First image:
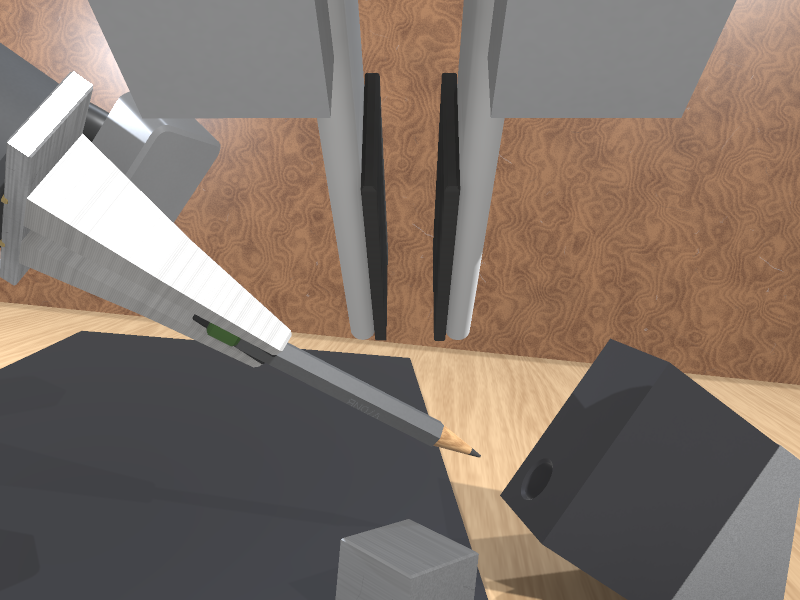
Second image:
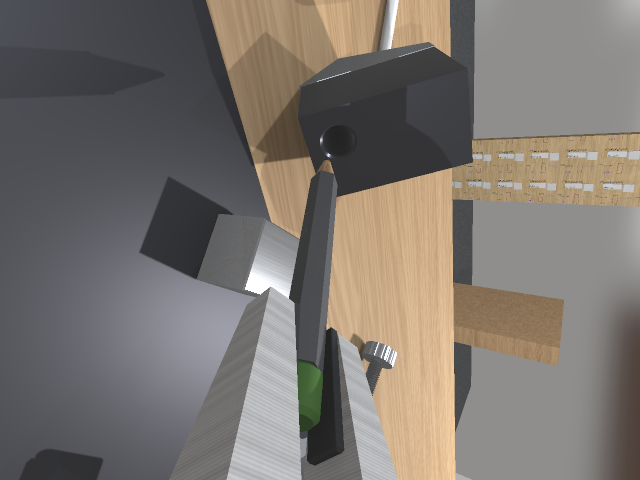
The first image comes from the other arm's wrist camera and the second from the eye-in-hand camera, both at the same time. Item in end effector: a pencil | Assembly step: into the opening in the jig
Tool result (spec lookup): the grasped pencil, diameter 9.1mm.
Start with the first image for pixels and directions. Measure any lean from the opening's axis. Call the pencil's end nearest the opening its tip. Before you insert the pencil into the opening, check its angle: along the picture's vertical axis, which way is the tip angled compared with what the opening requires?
Up

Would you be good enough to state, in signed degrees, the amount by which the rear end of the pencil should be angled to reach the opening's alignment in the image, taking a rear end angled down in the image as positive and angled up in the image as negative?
-6°

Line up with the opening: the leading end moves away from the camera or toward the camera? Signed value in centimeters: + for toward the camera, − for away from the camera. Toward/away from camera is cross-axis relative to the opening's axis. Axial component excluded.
0.35

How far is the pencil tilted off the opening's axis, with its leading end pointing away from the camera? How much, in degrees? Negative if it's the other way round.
1

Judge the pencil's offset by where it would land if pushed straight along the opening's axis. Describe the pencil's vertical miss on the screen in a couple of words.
Too far down

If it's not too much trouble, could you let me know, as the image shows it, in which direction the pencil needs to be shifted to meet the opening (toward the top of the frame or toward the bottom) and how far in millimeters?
Toward the top of the frame, 4.1 mm
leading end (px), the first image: [480, 456]
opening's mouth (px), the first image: [536, 478]
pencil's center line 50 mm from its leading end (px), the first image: [348, 389]
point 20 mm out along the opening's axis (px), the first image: [489, 447]
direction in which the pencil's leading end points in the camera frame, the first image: [0.84, 0.47, 0.27]
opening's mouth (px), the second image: [338, 142]
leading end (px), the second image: [327, 157]
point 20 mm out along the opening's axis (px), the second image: [341, 162]
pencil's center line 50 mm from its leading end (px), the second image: [315, 245]
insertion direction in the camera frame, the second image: [-0.02, -0.58, 0.82]
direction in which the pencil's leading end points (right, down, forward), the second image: [0.07, -0.62, 0.78]
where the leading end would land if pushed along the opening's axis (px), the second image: [326, 138]
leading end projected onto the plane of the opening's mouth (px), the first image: [525, 486]

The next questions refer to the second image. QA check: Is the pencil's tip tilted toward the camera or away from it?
The tip is tilted 3° toward the camera.

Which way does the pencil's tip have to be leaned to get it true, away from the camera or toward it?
Away

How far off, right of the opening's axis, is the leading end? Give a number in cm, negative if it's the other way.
-0.49

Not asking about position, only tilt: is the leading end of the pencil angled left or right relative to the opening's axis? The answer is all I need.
right

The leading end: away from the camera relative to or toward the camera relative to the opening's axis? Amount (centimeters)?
toward, 0.23 cm

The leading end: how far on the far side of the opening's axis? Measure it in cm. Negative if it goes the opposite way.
-0.23
